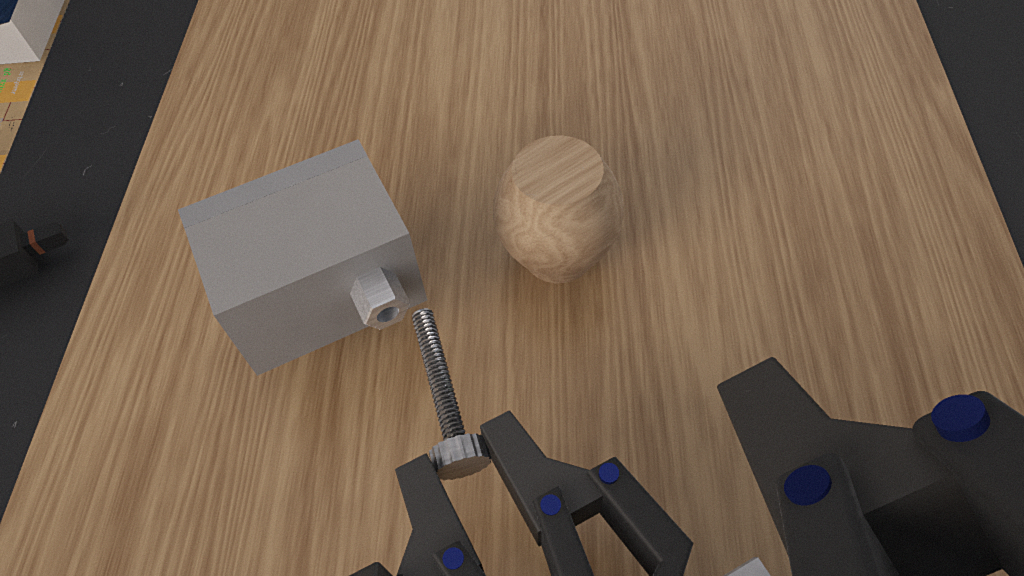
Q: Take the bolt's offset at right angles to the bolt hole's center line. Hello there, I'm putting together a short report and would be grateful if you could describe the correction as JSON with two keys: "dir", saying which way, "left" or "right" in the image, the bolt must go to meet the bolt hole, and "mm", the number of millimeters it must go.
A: {"dir": "left", "mm": 8}

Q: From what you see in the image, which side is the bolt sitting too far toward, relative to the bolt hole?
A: The right

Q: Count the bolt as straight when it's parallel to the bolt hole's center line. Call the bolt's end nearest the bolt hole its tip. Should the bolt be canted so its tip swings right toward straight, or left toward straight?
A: Left

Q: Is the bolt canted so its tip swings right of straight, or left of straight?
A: Right

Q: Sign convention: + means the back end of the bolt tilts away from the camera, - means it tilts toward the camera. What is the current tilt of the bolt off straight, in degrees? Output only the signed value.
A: +3

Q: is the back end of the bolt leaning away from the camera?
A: yes

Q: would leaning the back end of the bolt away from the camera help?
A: no

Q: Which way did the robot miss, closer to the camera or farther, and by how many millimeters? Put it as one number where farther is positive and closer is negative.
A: +3 mm

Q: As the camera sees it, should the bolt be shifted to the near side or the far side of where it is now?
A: the near side
